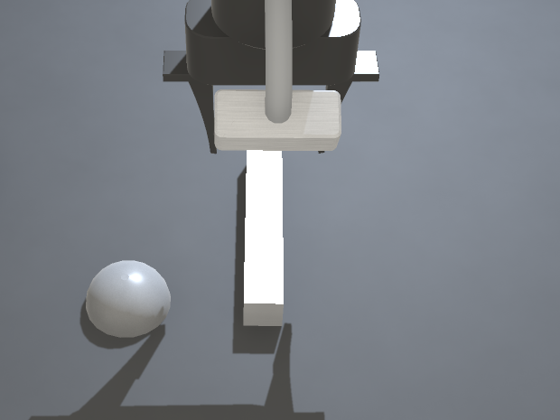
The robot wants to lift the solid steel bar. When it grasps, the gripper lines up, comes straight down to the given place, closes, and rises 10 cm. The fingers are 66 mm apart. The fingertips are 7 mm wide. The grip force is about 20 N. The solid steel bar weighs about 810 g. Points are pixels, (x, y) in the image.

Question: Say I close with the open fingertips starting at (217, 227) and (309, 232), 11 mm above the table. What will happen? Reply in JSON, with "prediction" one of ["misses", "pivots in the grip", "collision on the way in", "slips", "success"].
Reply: {"prediction": "success"}
